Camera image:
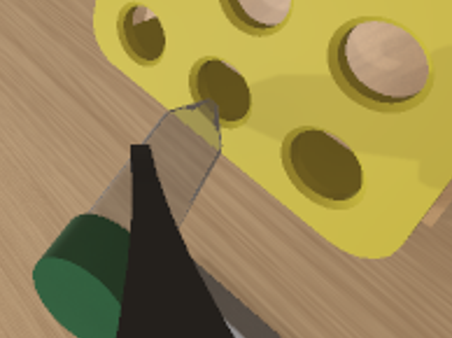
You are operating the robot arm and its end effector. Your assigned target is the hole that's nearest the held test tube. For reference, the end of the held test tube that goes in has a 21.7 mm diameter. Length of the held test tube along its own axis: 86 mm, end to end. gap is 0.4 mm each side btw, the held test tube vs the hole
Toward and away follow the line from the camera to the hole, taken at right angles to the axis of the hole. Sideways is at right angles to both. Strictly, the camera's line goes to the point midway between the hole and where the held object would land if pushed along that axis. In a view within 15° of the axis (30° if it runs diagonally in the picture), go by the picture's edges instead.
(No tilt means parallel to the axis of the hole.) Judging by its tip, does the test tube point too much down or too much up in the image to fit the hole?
up
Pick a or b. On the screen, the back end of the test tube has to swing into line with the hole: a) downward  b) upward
b
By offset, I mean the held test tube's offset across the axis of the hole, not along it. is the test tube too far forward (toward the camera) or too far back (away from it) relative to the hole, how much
too far back, 6.0 mm
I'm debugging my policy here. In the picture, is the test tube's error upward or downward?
Downward
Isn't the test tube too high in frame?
No
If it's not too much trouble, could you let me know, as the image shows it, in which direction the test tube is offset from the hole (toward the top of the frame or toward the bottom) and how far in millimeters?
Toward the bottom of the frame, 2.5 mm
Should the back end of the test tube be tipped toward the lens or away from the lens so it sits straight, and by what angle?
Away from the lens, 10°
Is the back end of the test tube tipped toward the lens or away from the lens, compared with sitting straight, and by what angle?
Toward the lens, 10°
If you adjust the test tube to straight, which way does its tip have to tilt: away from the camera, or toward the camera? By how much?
Toward the camera, 10 degrees
